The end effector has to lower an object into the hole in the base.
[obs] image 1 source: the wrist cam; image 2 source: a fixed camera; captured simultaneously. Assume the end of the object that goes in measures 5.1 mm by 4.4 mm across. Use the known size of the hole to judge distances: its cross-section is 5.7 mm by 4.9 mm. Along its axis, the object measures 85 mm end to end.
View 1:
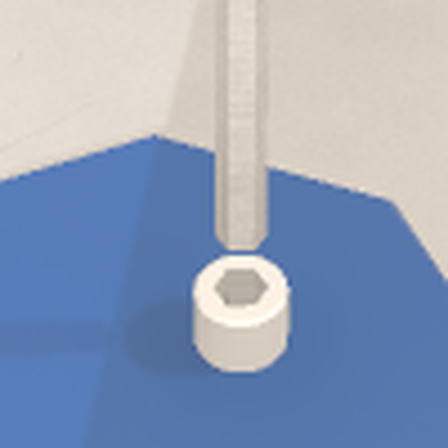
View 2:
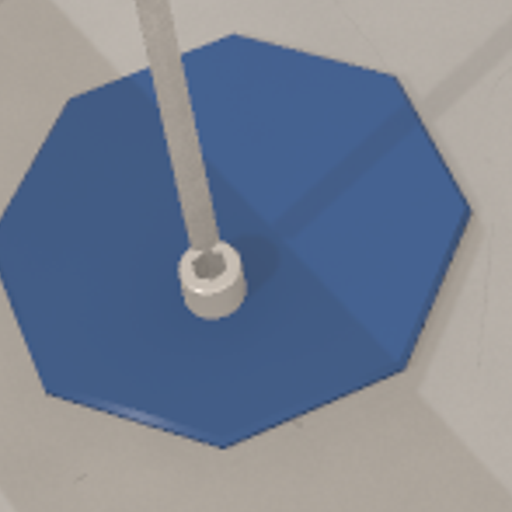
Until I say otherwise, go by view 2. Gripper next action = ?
It's lined up and straight, so slide it straight in.
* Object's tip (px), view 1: (241, 237)
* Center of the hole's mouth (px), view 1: (240, 287)
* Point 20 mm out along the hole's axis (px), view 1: (239, 141)
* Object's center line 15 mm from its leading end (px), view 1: (241, 125)
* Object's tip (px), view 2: (204, 240)
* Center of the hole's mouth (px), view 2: (209, 265)
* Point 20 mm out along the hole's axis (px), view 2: (193, 187)
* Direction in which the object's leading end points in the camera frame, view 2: [0.07, 0.74, 0.66]
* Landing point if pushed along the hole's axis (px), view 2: (209, 266)
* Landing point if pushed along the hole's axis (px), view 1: (241, 286)
